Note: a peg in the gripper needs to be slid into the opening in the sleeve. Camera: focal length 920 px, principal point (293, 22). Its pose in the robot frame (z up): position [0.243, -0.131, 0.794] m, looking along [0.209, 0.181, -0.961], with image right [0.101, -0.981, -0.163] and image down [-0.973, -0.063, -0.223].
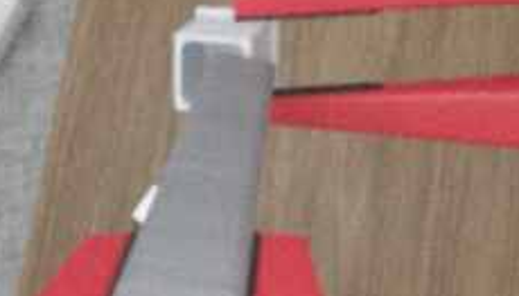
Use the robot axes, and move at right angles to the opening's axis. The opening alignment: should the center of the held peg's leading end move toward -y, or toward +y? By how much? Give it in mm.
+y, 8.0 mm
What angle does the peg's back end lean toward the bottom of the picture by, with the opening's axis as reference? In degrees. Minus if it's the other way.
1
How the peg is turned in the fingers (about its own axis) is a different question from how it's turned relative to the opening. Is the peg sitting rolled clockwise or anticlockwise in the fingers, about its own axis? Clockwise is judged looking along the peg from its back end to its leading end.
clockwise
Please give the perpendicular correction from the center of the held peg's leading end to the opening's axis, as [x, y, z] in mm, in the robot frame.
[0.5, 8.0, 0.2]
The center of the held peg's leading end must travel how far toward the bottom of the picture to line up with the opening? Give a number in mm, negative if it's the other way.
-0.7
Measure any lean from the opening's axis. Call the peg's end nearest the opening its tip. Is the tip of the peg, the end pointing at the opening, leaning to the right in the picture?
No
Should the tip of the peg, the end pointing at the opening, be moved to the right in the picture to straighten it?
Yes
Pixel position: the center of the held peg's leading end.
(239, 88)
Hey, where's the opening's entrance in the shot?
(212, 74)
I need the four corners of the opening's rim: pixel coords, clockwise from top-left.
(180, 40), (245, 44), (245, 108), (180, 104)
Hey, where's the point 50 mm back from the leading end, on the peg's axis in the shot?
(214, 182)
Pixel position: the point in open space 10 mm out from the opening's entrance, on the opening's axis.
(199, 86)
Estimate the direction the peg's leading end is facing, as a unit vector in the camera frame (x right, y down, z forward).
[0.02, -0.23, 0.97]
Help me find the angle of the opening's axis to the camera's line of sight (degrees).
22 deg
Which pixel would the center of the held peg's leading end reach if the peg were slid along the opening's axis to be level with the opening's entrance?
(247, 79)
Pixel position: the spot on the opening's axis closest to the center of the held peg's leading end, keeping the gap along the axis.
(203, 83)
